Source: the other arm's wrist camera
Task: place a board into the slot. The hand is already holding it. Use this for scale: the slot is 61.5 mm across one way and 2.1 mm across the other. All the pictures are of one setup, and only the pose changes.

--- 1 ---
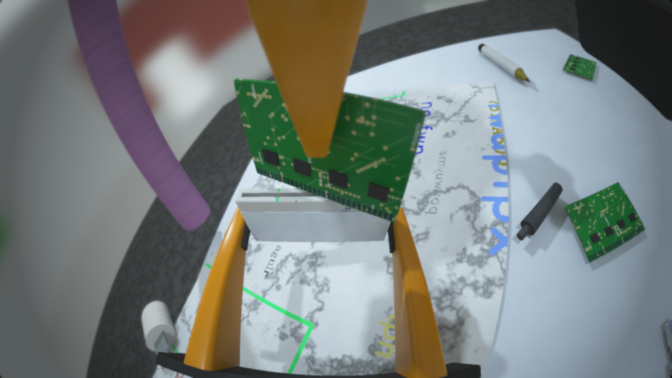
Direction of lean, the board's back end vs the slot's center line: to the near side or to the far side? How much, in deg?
far side, 2 degrees

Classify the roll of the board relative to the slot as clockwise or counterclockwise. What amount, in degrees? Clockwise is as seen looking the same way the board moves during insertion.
clockwise, 26 degrees

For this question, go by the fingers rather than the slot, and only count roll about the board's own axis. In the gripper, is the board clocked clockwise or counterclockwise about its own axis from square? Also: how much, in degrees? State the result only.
clockwise, 26 degrees

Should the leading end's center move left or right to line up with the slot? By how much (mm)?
left, 2 mm

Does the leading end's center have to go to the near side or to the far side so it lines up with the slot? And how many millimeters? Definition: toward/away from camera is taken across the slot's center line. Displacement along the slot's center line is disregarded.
far side, 3 mm

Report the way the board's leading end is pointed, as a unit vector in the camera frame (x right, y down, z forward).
[0.00, 0.69, 0.72]

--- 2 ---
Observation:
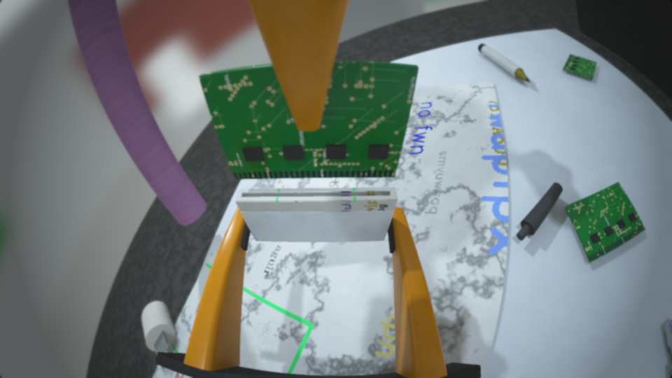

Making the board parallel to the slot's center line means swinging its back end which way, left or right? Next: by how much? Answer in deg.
0 degrees

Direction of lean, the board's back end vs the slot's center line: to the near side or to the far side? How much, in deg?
0 degrees

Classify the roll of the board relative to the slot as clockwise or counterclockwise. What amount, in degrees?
0 degrees

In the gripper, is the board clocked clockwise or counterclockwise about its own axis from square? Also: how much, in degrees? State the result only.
0 degrees

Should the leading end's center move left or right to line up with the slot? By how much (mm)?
0 mm

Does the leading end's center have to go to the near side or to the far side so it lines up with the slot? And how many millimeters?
0 mm

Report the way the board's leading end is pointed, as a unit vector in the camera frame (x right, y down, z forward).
[0.00, 0.66, 0.75]
